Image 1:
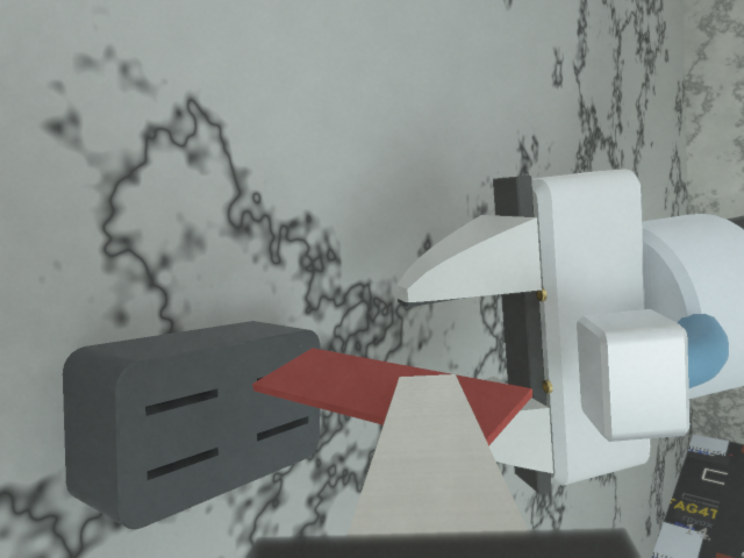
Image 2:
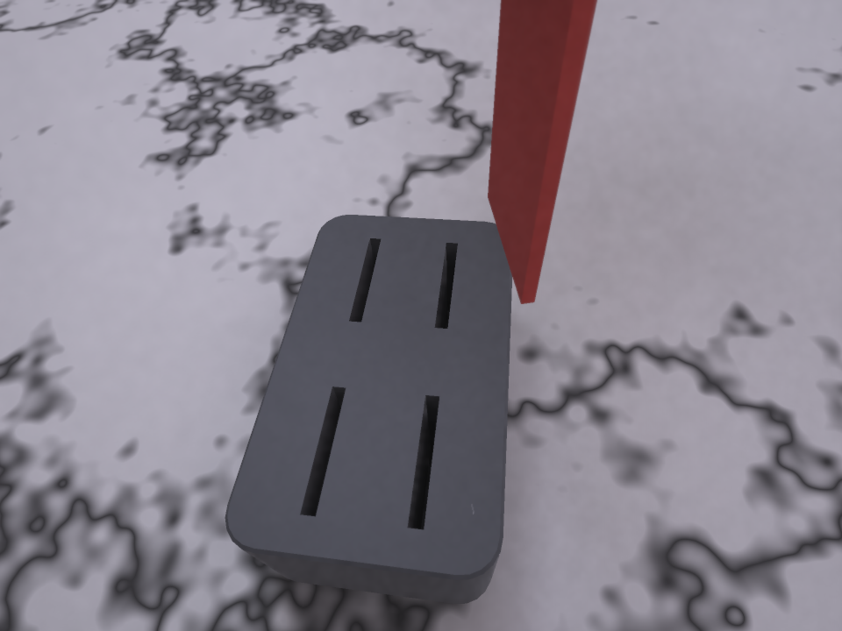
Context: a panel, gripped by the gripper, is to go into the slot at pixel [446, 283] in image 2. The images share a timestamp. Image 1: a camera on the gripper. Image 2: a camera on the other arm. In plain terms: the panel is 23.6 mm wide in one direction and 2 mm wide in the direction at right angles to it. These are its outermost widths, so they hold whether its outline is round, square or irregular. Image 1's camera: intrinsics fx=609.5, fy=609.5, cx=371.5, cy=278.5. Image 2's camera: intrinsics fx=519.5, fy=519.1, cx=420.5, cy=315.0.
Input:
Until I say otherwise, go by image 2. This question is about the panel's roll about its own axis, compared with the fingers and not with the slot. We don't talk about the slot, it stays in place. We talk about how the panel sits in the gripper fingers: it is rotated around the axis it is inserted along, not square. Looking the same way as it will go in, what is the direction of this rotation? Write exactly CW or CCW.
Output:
CCW

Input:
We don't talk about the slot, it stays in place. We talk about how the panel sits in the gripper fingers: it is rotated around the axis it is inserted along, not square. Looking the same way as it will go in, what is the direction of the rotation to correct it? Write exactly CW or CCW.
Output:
CW

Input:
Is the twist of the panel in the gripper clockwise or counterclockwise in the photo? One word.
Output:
counterclockwise

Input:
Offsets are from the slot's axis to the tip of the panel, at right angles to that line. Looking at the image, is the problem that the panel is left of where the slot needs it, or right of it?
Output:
It's right of it.

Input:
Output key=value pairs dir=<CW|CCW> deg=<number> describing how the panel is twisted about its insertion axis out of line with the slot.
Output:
dir=CCW deg=15

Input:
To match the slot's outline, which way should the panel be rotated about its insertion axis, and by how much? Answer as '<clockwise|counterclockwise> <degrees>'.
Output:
clockwise 15

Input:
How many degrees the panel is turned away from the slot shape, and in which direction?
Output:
15° counterclockwise

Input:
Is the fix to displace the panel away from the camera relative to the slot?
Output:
Yes

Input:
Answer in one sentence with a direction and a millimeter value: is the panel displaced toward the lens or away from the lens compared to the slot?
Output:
It is displaced 14.0 mm toward the lens.

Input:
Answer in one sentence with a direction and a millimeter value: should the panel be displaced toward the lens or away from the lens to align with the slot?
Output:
It should be displaced 14.0 mm away from the lens.
